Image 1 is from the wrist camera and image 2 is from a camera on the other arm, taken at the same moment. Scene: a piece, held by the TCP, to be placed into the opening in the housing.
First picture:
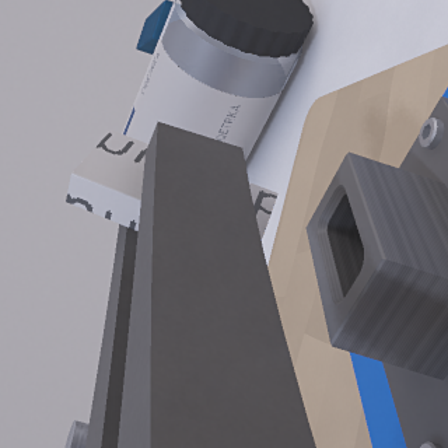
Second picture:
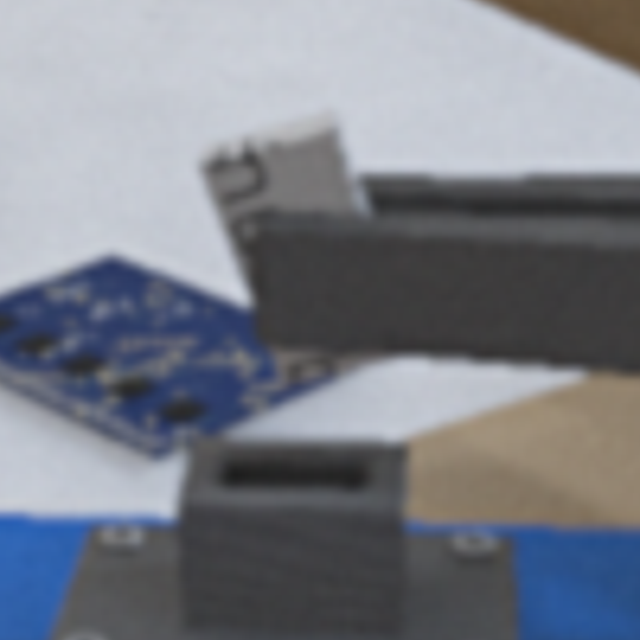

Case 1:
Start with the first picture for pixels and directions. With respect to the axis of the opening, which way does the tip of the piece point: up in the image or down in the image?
down
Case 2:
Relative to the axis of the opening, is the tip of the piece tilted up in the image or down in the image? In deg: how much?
down, 4°
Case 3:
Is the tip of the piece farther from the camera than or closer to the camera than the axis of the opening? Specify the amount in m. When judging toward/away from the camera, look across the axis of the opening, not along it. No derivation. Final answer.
closer, 0.0059 m
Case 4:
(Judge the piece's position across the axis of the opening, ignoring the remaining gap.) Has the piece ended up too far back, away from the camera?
No
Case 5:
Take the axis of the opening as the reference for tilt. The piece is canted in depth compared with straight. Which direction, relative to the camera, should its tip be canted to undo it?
Away from the camera
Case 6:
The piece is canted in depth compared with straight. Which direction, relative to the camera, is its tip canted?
Toward the camera
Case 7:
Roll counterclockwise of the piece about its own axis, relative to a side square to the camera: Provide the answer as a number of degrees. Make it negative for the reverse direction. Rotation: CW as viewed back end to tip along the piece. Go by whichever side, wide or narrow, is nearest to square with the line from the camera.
-34
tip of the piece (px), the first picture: [264, 232]
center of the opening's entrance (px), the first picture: [338, 241]
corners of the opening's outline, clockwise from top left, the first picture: [339, 187], [362, 260], [337, 301], [319, 224]
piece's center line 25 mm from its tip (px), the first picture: [109, 172]
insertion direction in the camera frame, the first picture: [0.94, 0.32, 0.09]
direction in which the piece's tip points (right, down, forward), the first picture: [0.92, 0.33, -0.22]
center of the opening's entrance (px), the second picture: [295, 469]
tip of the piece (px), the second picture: [345, 360]
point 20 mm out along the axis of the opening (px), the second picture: [291, 314]
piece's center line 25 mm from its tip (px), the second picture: [277, 167]
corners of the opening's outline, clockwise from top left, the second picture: [225, 452], [371, 455], [367, 486], [217, 483]
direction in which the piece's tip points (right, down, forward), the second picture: [0.32, 0.71, 0.63]
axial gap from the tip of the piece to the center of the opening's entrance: 0.0138 m
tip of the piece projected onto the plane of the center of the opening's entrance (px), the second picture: [346, 464]
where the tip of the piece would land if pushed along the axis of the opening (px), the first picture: [350, 260]
